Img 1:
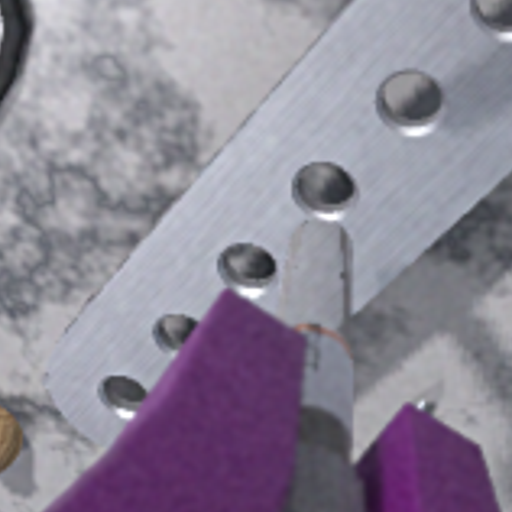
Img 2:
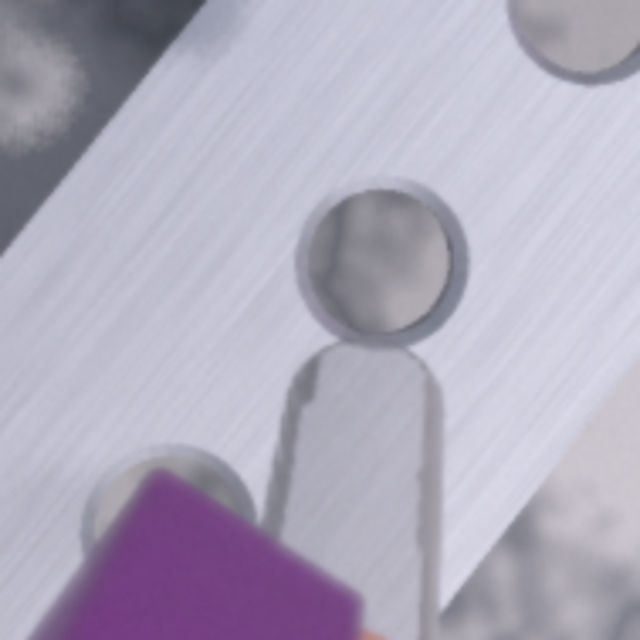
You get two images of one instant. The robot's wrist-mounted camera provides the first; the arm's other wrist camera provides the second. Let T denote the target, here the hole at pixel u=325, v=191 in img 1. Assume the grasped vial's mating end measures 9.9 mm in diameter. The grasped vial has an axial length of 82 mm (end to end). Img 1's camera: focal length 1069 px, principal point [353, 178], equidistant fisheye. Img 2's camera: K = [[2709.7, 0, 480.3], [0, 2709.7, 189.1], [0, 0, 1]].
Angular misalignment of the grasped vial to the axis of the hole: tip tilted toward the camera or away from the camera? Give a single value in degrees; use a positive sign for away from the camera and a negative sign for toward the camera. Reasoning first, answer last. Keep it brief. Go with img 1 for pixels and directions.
Tip at [320, 246]
50 mm back along its center line: [307, 399]
If it were straight, that would be at [250, 483]
The difference has a component of 84.1 px toward the camera
At about 5.95 px/mm, that's 84.1 / 5.95 = 14.1 mm
Its tail end leans asin(14.1 / 50) = 16° that way, so its tip points away from the camera
Answer: 16
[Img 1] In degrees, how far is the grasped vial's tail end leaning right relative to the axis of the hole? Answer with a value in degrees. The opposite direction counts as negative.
4
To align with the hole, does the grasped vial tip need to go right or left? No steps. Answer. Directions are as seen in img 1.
Left
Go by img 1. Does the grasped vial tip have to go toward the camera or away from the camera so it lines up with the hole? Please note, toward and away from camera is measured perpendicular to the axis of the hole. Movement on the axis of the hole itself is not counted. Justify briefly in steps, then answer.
Tip at [320, 246], hole at [325, 191]
Gap along the axis ≈ 28.1 mm
Pushed straight in, it lands at [347, 157]
Its miss has a component of 39.5 px toward the camera
Scale that way ≈ 4.76 px/mm
Offset = 39.5 / 4.76 = 8.3 mm
Answer: Away
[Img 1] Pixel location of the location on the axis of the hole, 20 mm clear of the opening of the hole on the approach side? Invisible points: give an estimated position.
[305, 254]
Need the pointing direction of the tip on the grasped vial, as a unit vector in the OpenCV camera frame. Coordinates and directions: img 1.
[0.00, -0.28, 0.96]
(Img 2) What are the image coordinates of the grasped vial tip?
[365, 408]
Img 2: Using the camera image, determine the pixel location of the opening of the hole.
[382, 263]
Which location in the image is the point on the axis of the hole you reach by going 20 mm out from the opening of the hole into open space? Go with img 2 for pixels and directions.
[415, 278]
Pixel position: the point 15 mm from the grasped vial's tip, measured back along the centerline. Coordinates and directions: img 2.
[354, 504]
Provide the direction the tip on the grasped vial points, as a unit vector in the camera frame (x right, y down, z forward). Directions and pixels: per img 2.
[0.00, -0.28, 0.96]
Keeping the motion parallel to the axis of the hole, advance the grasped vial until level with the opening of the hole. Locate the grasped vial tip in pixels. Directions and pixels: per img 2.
[326, 368]
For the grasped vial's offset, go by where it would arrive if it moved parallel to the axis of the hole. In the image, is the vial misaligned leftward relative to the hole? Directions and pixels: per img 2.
Yes
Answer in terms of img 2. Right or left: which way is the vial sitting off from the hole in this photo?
left
